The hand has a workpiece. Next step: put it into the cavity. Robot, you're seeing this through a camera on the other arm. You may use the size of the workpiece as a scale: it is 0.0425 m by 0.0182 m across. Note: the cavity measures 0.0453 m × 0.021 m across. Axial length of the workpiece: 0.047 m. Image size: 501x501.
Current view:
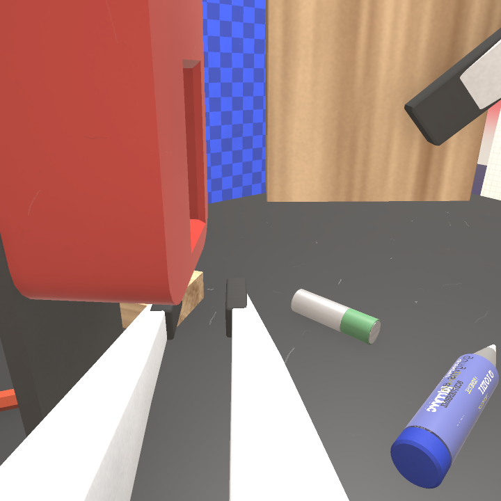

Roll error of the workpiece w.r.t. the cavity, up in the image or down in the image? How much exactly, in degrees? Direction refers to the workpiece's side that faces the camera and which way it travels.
0°

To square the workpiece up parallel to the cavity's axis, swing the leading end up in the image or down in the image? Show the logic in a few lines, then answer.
Leading end at [266, 101]
30 mm back along its center line: [397, 100]
If it were straight, that would be at [398, 104]
The difference has a component of 4.3 px up in the image
At about 4.66 px/mm, that's 4.3 / 4.66 = 0.9 mm
Its rear end leans asin(0.9 / 30) = 2° that way, so its leading end points down in the image
Answer: Up

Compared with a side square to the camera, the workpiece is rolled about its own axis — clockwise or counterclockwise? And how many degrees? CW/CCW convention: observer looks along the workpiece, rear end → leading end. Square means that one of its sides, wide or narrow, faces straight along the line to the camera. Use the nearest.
Counterclockwise, 4°

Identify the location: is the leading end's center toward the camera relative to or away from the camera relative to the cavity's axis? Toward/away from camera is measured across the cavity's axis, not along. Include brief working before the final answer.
Leading end at [266, 101], cavity at [196, 155]
Gap along the axis ≈ 19.7 mm
Pushed straight in, it lands at [181, 99]
Its miss has a component of 14.0 px toward the camera
Scale that way ≈ 0.76 px/mm
Offset = 14.0 / 0.76 = 18.4 mm
Answer: Toward

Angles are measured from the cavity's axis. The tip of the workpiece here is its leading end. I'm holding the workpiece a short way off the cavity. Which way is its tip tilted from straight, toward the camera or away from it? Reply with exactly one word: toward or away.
toward

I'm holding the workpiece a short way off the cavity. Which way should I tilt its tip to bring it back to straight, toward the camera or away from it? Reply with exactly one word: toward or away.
away

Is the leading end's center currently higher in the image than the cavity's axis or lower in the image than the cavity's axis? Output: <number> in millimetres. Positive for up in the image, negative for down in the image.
13.8

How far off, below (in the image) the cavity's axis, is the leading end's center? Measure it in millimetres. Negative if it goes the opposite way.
-13.8

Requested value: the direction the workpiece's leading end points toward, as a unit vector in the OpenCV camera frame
[-1.00, 0.01, 0.00]

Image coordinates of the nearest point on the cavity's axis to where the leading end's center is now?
[266, 157]

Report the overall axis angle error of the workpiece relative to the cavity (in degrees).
3°
